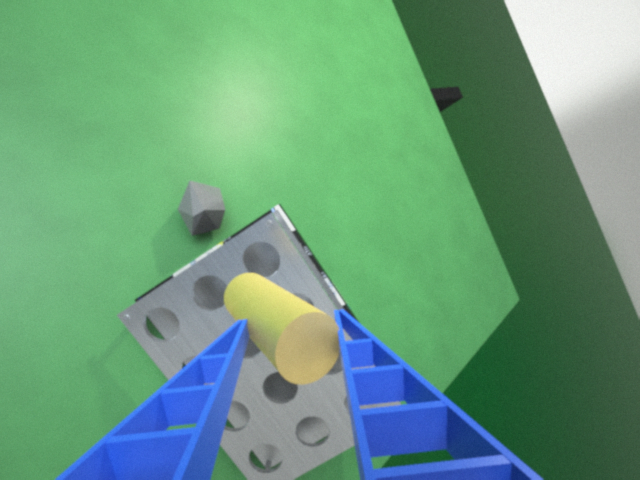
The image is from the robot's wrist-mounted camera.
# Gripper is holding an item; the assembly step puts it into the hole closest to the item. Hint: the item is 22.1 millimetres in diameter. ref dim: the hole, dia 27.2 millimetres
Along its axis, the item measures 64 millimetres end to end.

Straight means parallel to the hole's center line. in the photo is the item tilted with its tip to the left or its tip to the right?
left
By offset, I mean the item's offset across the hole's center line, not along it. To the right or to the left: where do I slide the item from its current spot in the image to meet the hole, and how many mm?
To the left, 9.2 mm
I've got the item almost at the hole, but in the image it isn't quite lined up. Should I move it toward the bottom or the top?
bottom
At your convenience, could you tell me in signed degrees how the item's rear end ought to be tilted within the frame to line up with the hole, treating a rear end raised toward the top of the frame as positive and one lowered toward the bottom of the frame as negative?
-3°
